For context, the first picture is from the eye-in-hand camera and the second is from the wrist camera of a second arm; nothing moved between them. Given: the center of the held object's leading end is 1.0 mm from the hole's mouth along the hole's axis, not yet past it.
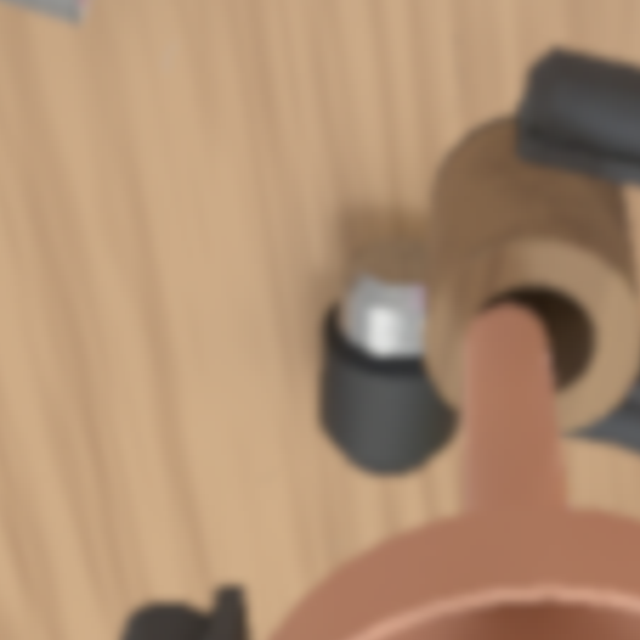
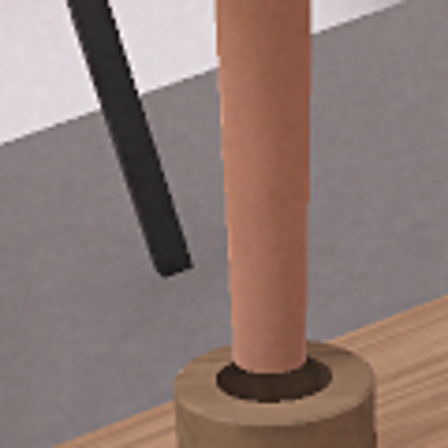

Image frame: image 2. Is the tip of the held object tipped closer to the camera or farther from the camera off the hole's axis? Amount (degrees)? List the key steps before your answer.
If it were straight, the held object would be seen about 66° from end-on
It's seen about 65° from end-on
Its tail end leans 66 - 65 = 1° closer to the camera, so its tip points farther from the camera
Answer: Farther, 1 degree

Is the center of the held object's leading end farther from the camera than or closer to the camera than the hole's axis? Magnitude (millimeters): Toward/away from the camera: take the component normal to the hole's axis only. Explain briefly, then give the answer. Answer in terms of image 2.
Image 2: tip at (270, 358), hole at (274, 377)
Image 1: tip at (505, 343), hole at (533, 341)
Let g be the gap along the axis, d the offset away from image 2's camera, and s the offset to the right in image 2
s ≈ -0.3 mm
In image 2 it looks 2.0 mm out along the axis: 0.91 g + 0.42 d = 2.0
In image 1 it looks -2.6 mm across the axis (right is positive): -0.96 d + 0.27 s = -2.6
Solving: g = 1.0 mm, d = 2.6 mm
Answer: Farther, 2.6 mm

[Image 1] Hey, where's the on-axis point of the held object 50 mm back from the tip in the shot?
(524, 631)

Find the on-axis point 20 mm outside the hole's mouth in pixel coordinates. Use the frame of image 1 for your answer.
(537, 444)

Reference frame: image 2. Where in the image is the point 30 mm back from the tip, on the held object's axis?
(264, 62)

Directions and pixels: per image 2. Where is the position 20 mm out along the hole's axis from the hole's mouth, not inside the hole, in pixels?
(266, 184)

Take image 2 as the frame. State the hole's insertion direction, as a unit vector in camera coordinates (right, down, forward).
[0.04, 0.88, 0.47]

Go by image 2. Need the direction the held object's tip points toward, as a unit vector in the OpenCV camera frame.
[0.02, 0.87, 0.49]

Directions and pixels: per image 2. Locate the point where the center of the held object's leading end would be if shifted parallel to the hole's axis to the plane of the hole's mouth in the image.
(270, 366)

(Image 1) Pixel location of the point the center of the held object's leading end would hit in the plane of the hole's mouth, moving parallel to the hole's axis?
(505, 338)

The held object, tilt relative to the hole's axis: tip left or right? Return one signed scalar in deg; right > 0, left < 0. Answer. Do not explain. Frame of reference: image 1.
-1
